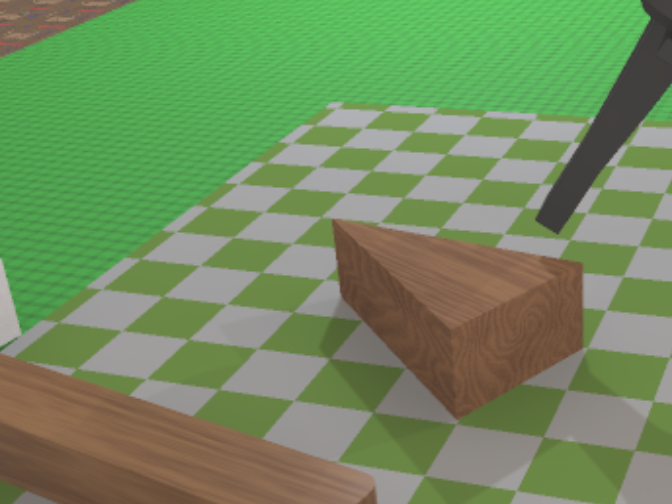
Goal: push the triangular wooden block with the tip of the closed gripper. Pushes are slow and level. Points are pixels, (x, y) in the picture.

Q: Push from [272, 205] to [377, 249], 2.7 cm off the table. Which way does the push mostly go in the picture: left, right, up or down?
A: right

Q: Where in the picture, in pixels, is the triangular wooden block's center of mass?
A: [453, 309]

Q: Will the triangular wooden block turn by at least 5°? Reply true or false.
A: false
